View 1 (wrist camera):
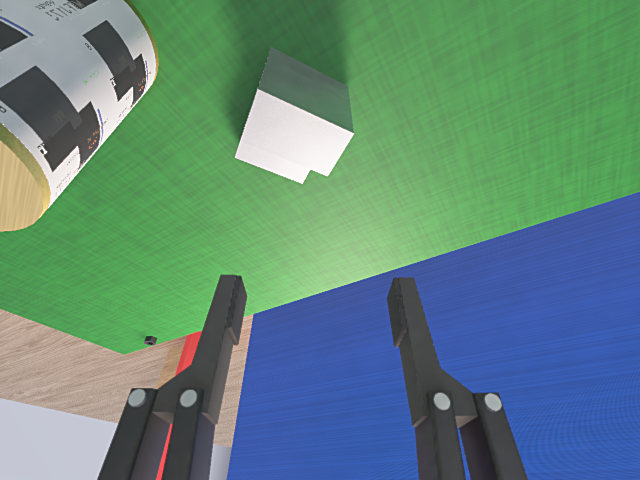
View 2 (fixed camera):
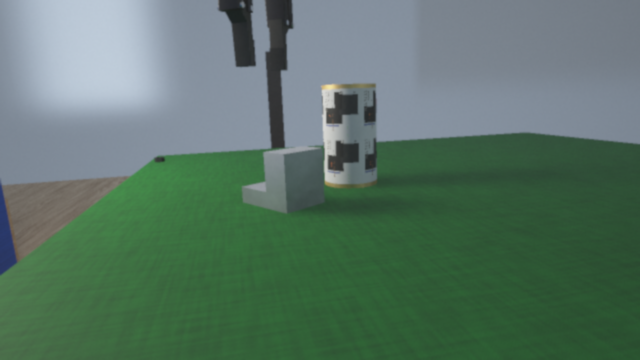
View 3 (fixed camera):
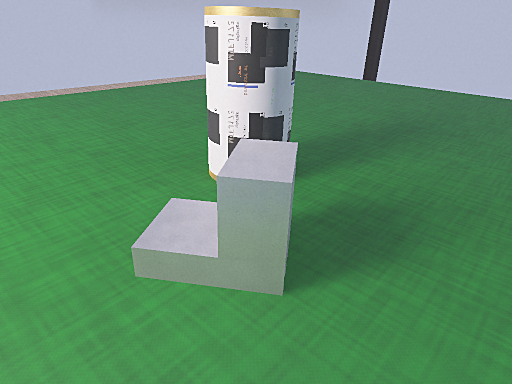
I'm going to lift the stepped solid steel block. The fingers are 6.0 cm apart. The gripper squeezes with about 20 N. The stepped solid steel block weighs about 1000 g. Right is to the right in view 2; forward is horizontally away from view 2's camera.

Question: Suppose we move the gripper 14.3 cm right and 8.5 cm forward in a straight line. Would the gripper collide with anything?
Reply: No.
